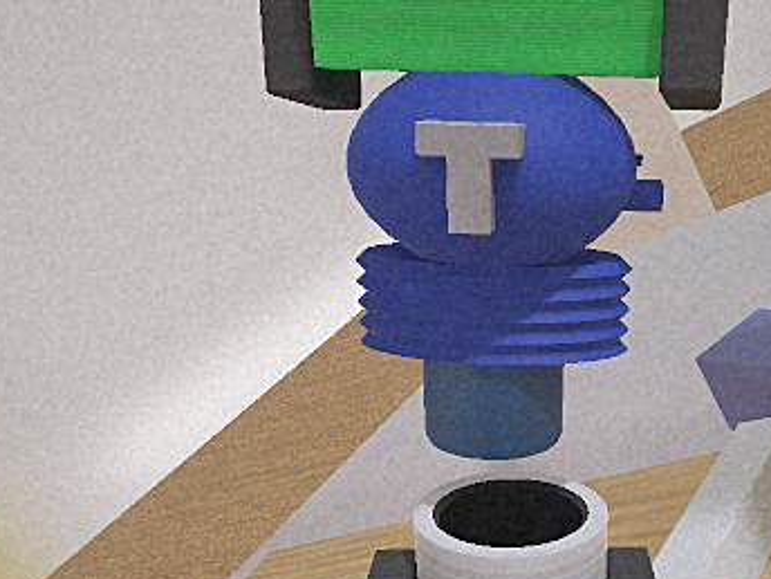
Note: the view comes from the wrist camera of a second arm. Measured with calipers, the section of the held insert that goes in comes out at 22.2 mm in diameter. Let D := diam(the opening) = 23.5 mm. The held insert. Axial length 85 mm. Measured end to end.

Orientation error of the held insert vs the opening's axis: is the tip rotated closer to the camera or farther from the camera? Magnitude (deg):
closer, 1°

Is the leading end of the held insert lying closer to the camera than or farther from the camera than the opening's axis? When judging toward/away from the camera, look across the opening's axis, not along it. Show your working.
Tip at [493, 435], opening at [510, 510]
Gap along the axis ≈ 10.7 mm
Pushed straight in, it lands at [495, 495]
Its miss has a component of 15.5 px farther from the camera
Scale that way ≈ 2.61 px/mm
Offset = 15.5 / 2.61 = 5.9 mm
So: farther

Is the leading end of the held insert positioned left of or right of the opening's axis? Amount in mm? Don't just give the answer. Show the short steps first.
Tip at [493, 435], opening at [510, 510]
Gap along the axis ≈ 10.7 mm
Pushed straight in, it lands at [495, 495]
Its miss has a component of 14.8 px left
Scale that way ≈ 6.04 px/mm
Offset = 14.8 / 6.04 = 2.5 mm
So: left, 2.5 mm

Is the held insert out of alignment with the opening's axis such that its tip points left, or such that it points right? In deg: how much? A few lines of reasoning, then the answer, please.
Tip at [493, 435]
50 mm back along its center line: [492, 92]
If it were straight, that would be at [484, 92]
The difference has a component of 8.5 px right
At about 7.3 px/mm, that's 8.5 / 7.3 = 1.2 mm
Its back end leans asin(1.2 / 50) = 1° that way, so its tip points left
So: left, 1°
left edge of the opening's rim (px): [438, 512]
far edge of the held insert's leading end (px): [493, 414]
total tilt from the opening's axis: 2°
